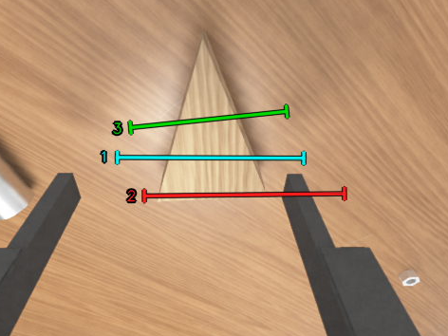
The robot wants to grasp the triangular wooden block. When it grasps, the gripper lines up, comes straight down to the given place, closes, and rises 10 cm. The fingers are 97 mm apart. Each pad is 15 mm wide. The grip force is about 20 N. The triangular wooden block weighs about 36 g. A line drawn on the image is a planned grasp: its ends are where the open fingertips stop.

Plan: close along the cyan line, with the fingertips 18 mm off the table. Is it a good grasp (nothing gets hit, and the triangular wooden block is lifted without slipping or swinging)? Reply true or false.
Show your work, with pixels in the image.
Open fingertips: (117, 157) and (303, 158)
Way in: clear.
The fingers overlap it by 5 mm from their tips.
Width at the pads: 48 mm
Once gripped, the pads press on it about 20° from head-on.
Weight: about 36 g
Center of mass: (209, 145), 4 mm horizontally from the middle of where it's gripped
The pads can hold that.
Answer: true
